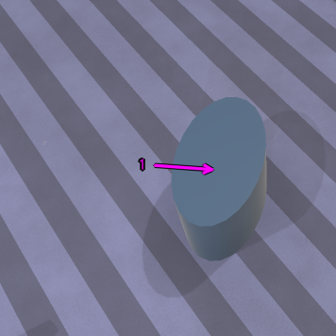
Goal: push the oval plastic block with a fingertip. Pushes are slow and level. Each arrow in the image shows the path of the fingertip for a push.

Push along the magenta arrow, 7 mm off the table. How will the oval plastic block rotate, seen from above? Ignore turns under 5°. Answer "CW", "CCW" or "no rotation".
CW
